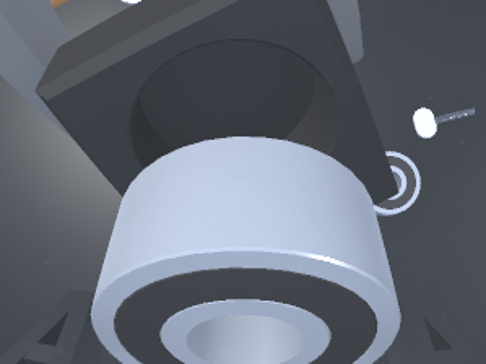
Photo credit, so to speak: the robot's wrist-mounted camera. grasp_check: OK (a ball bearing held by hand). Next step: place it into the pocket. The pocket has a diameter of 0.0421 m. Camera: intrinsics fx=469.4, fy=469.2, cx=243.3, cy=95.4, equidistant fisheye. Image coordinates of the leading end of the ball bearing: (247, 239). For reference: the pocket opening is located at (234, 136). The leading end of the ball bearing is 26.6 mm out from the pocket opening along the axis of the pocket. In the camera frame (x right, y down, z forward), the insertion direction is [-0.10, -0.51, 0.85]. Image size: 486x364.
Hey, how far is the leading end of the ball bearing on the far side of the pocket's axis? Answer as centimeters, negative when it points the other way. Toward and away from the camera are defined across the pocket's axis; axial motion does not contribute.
0.1

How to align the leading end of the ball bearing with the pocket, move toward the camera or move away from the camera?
Toward

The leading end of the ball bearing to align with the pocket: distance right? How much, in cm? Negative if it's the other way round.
0.1

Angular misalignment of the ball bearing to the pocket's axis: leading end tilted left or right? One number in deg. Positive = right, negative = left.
7

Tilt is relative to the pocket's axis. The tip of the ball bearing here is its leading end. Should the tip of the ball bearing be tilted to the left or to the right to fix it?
The tip should be tilted to the left.
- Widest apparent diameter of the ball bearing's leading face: 256 px
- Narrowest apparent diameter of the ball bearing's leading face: 170 px
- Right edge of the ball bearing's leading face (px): (375, 228)
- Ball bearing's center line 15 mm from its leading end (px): (245, 319)
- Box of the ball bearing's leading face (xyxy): [118, 136, 374, 308]
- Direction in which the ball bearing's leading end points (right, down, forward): [0.02, -0.53, 0.85]
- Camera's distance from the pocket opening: 9.5 cm
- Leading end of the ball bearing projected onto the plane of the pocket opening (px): (232, 141)
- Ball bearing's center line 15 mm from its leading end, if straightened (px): (258, 318)
